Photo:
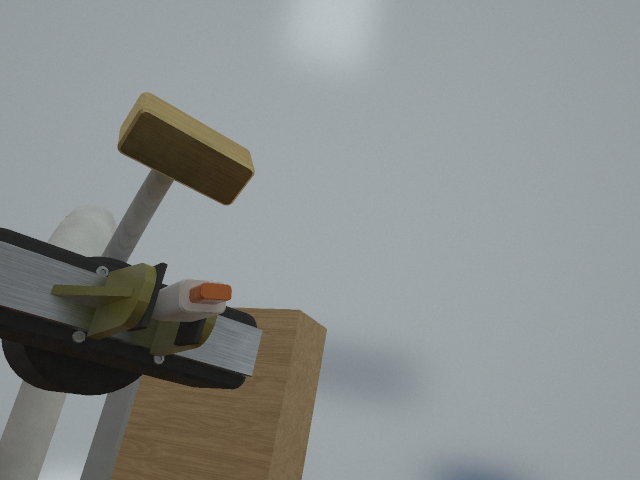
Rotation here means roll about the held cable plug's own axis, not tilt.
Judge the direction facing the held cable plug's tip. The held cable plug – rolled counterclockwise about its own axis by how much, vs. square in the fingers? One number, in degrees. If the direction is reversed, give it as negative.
14.3
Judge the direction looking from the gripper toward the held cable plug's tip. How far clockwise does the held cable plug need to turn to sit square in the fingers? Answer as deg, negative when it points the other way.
-14.3
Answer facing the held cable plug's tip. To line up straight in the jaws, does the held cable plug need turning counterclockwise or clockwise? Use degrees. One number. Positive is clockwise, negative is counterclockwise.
14.3
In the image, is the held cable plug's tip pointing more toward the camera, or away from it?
toward
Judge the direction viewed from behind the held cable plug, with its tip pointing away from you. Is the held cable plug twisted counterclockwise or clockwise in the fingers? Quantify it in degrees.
clockwise, 14.3°
